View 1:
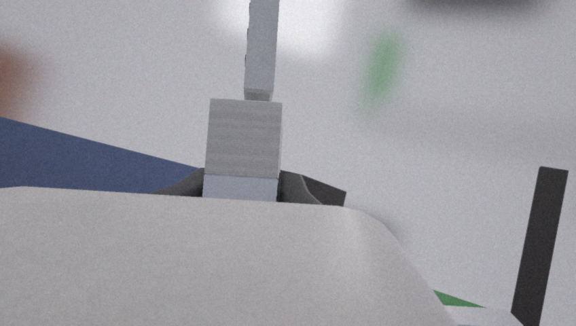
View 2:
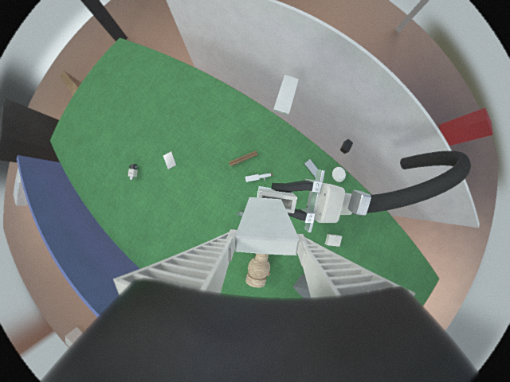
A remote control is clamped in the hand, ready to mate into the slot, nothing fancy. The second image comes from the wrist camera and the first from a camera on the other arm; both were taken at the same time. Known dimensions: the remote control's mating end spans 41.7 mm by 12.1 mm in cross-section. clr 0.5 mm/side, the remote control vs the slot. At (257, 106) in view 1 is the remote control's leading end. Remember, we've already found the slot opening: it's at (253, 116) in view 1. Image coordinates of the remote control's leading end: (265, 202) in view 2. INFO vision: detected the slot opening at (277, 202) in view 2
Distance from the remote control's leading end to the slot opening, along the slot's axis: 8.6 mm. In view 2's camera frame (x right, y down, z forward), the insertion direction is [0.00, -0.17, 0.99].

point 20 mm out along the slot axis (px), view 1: (257, 69)
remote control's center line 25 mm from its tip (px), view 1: (261, 55)
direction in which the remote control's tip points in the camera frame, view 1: [-0.06, 0.99, -0.12]
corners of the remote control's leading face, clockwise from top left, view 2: (250, 197), (280, 200), (279, 207), (250, 204)
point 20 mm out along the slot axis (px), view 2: (279, 206)
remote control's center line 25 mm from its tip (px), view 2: (265, 207)
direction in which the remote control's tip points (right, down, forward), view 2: [0.04, -0.17, 0.98]
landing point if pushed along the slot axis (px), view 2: (264, 201)
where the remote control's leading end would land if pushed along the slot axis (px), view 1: (256, 124)
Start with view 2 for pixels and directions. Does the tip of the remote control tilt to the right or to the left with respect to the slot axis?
right
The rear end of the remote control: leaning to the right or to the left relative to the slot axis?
left
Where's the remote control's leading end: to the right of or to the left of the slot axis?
left
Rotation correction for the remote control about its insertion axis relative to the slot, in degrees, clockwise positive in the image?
+5
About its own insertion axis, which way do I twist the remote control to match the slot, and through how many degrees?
Clockwise, through 5 degrees.
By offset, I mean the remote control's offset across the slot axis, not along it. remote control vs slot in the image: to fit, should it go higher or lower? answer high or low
low
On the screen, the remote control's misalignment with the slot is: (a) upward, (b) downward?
(a) upward
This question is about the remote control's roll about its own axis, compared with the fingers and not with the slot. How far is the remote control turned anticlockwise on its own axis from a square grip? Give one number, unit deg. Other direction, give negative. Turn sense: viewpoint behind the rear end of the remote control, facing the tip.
0
